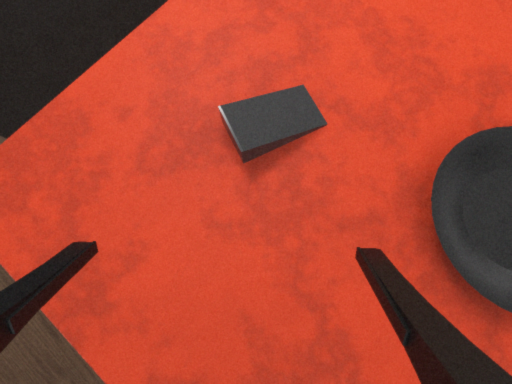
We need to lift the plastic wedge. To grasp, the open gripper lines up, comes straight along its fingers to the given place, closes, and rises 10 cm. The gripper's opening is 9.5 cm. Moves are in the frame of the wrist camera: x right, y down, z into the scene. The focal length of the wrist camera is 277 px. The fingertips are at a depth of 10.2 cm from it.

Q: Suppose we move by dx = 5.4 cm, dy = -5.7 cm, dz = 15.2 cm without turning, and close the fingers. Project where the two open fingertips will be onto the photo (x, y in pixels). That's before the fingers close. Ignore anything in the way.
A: (250, 152) and (355, 153)

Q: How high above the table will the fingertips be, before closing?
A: 0.9 cm

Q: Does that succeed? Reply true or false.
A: false
